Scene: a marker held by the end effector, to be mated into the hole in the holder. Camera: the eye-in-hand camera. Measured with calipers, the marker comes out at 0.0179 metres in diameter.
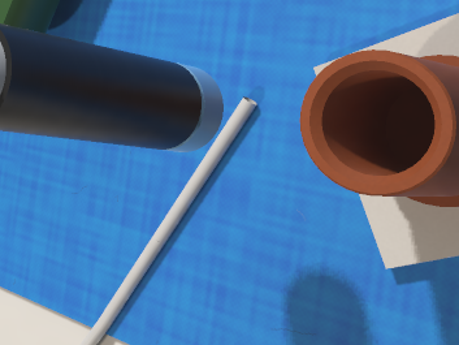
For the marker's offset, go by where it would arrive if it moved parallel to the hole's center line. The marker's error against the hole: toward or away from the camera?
Away
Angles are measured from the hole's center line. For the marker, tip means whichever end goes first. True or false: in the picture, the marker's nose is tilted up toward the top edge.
False
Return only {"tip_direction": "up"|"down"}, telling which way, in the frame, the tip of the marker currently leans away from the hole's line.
{"tip_direction": "down"}
